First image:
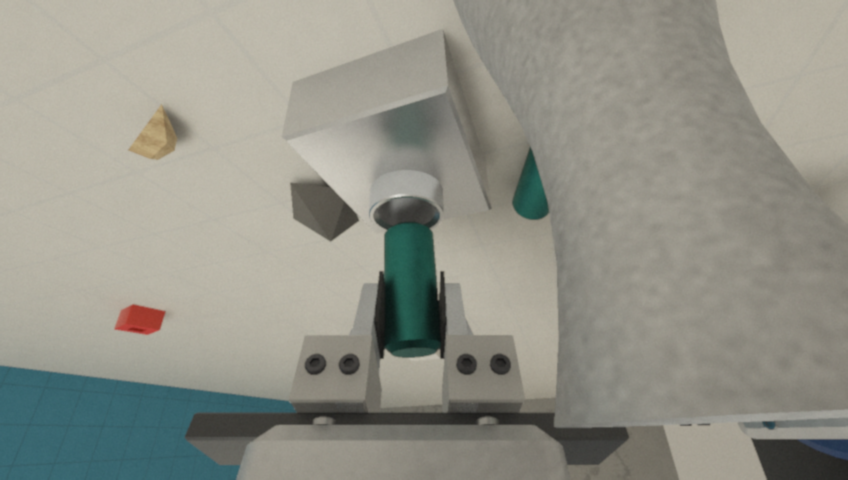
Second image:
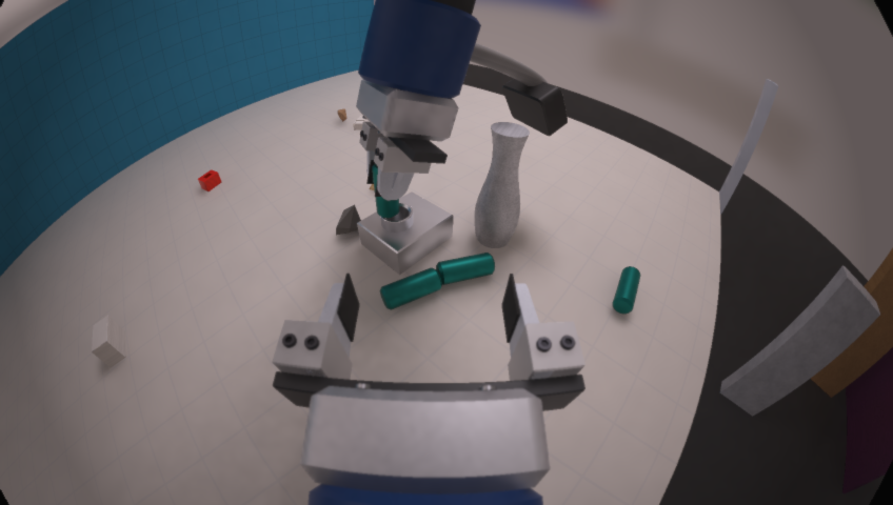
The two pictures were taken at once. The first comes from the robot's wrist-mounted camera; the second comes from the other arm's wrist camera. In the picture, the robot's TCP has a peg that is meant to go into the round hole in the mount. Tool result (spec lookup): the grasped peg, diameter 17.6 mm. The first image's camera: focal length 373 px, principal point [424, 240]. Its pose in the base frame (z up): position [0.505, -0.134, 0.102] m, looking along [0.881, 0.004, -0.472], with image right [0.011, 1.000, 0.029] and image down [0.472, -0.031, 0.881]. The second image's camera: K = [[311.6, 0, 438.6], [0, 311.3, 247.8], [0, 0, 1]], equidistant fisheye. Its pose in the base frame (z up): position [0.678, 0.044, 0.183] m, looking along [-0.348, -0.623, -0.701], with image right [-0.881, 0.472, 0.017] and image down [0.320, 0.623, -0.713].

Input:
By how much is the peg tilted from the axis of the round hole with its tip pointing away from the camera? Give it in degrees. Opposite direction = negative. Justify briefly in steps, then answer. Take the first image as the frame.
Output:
If it were straight, the peg would be seen about 60° from end-on
It's seen about 60° from end-on
Its rear end leans 60 - 60 = 0°
=> 0

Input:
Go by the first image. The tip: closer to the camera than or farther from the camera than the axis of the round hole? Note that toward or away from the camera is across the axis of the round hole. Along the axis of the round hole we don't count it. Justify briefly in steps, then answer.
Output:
The first image: tip at [408, 231], round hole at [406, 217]
The second image: tip at [388, 212], round hole at [396, 211]
Let g be the gap along the axis, d the offset away from the first image's camera, and s the offset to the right in the first image
s ≈ 0.5 mm
In the first image it looks 5.1 mm out along the axis: 0.85 g + 0.53 d = 5.1
In the second image it looks -6.2 mm across the axis (right is positive): -0.96 d + 0.28 s = -6.2
Solving: g = 1.9 mm, d = 6.6 mm
=> farther

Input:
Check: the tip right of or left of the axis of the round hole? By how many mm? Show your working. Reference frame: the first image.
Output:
Tip at [408, 231], round hole at [406, 217]
Gap along the axis ≈ 1.9 mm
Pushed straight in, it lands at [408, 226]
Its miss has a component of 1.5 px right
Scale that way ≈ 2.84 px/mm
Offset = 1.5 / 2.84 = 0.5 mm
=> right, 0.5 mm

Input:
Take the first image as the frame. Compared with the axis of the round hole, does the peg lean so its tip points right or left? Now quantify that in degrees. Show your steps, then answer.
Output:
Tip at [408, 231]
30 mm back along its center line: [412, 312]
If it were straight, that would be at [409, 313]
The difference has a component of 2.8 px right
At about 3.14 px/mm, that's 2.8 / 3.14 = 0.9 mm
Its rear end leans asin(0.9 / 30) = 2° that way, so its tip points left
=> left, 2°
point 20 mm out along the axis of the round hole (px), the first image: [407, 270]
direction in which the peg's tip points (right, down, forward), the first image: [-0.06, -0.88, 0.48]
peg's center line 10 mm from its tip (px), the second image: [387, 202]
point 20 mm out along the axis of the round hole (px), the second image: [394, 190]
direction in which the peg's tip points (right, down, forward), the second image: [-0.04, 0.70, 0.72]
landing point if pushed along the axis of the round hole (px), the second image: [388, 214]

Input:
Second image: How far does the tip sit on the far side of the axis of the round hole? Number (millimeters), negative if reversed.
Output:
-2.3
